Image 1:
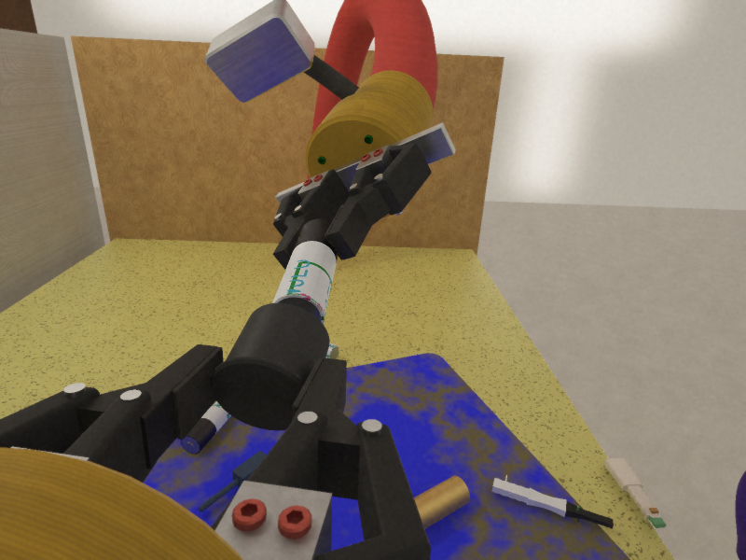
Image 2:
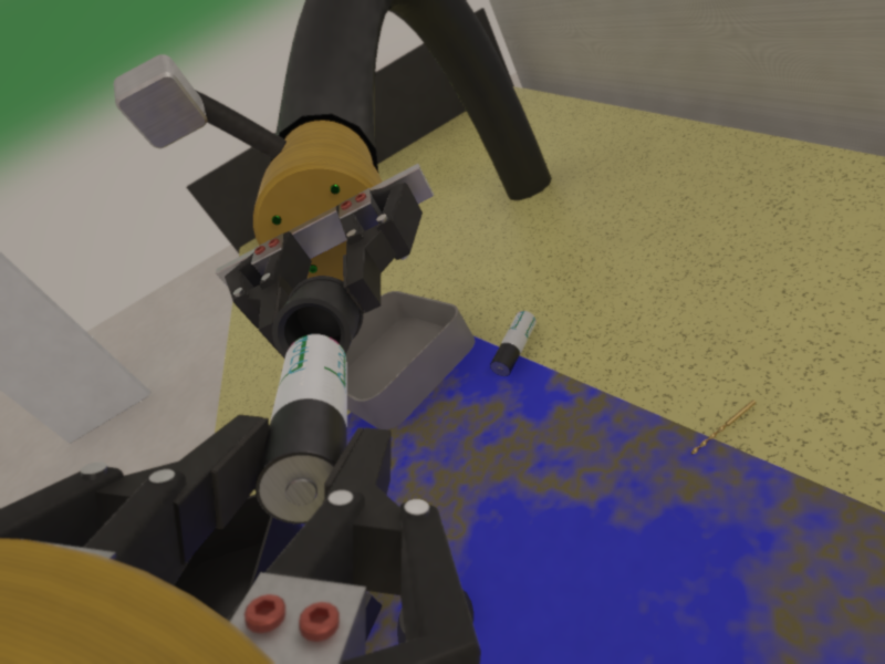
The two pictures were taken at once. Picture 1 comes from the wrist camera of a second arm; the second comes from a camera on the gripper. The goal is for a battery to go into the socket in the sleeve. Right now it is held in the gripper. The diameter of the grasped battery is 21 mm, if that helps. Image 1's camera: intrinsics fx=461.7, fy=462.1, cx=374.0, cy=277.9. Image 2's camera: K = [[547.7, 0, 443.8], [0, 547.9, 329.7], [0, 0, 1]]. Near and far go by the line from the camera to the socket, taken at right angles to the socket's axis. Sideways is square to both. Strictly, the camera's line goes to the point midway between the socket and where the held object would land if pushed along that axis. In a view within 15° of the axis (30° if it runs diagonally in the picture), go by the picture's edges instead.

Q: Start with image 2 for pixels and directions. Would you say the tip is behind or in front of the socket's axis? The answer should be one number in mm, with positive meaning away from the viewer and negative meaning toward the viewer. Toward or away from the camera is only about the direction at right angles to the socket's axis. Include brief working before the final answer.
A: Image 2: tip at [316, 361], socket at [311, 335]
Image 1: tip at [296, 318], socket at [288, 335]
Let g be the gap along the axis, d the offset away from image 2's camera, and s the offset to the right in image 2
s ≈ 6.1 mm
In image 2 it looks 7.2 mm out along the axis: 0.41 g + 0.91 d - 0.03 s = 7.2
In image 1 it looks 7.3 mm out along the axis: 0.74 g - 0.11 d - 0.66 s = 7.3
Solving: g = 15.5 mm, d = 1.1 mm
Answer: 1.1

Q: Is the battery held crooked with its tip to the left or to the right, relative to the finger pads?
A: left

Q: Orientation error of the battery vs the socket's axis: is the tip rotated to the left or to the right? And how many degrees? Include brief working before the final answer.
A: Tip at [316, 361]
50 mm back along its center line: [307, 441]
If it were straight, that would be at [277, 436]
The difference has a component of 28.2 px to the right
At about 3.79 px/mm, that's 28.2 / 3.79 = 7.4 mm
Its back end leans asin(7.4 / 50) = 9° that way, so its tip points to the left
Answer: left, 9 degrees

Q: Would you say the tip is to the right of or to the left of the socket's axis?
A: right
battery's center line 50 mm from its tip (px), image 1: [315, 256]
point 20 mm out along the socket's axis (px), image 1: [304, 299]
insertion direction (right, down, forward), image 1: [-0.15, 0.59, -0.79]
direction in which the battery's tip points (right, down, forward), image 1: [-0.03, 0.51, -0.86]
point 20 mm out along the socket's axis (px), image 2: [298, 356]
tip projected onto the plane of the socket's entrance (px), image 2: [324, 345]
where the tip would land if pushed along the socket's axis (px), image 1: [284, 346]

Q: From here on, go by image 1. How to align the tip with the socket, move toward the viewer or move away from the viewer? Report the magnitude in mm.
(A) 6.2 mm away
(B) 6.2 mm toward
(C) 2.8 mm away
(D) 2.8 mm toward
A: B
